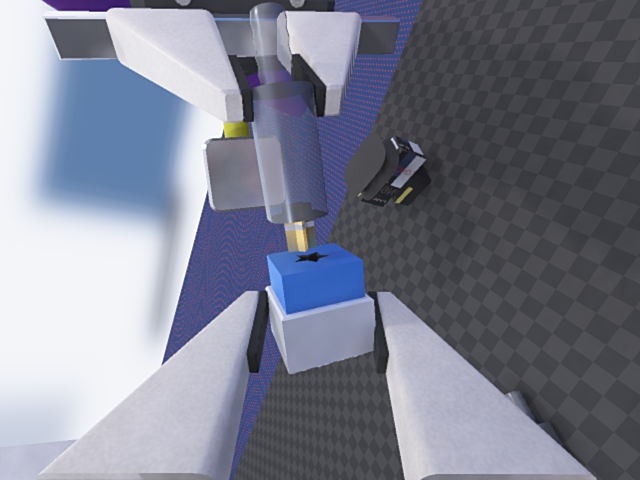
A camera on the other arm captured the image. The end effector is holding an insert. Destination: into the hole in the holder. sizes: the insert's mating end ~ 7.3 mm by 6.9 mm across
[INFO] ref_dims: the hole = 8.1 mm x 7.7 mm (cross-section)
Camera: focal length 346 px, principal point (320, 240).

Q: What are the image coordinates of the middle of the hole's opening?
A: (311, 257)
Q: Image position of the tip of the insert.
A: (301, 248)
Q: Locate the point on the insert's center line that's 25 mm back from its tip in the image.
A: (286, 146)
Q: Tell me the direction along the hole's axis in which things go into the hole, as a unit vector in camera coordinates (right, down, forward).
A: [0.10, 0.97, 0.23]
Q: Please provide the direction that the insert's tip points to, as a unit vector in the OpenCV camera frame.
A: [0.13, 0.97, 0.23]
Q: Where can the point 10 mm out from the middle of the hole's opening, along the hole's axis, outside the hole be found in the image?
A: (306, 219)
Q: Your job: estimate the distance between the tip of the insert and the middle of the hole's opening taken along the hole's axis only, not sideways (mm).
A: 2.8 mm
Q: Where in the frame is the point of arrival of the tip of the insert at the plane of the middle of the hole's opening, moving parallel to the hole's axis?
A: (303, 259)
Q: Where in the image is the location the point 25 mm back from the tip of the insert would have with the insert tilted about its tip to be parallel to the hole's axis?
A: (289, 146)
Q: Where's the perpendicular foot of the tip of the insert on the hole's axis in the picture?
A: (309, 246)
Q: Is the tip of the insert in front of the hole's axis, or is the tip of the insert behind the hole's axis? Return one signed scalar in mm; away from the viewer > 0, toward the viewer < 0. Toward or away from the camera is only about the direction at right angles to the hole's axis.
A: -1.3
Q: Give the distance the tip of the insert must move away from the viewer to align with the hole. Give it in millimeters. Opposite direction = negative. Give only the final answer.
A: 1.3
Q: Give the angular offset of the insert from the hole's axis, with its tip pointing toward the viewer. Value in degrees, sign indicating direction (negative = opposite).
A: 0
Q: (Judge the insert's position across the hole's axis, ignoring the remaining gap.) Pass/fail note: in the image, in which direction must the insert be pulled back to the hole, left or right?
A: Right
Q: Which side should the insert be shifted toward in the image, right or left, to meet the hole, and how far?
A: Right, 2.1 mm
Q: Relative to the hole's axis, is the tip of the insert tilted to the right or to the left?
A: right
